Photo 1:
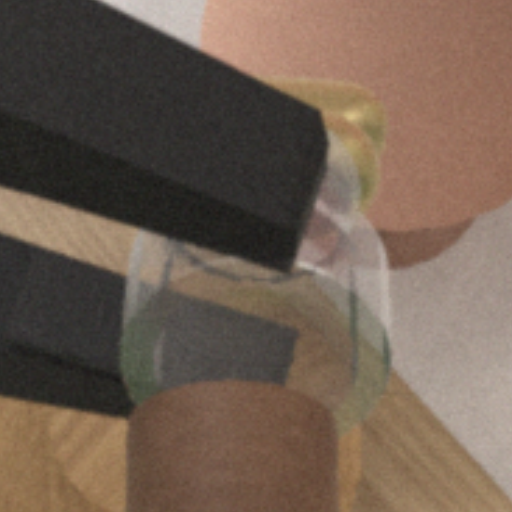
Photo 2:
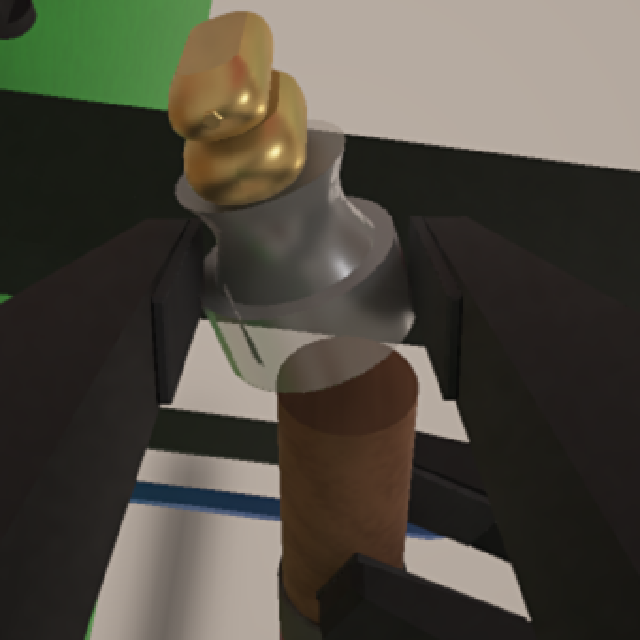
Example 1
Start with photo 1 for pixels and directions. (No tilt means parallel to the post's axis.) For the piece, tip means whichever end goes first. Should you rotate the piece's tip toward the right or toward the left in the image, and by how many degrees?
Toward the right, 2°
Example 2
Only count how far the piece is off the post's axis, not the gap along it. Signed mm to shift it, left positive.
2.7 mm
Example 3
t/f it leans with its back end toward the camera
false
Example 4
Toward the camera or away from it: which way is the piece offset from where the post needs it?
Away
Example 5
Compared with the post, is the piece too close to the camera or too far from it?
Too far
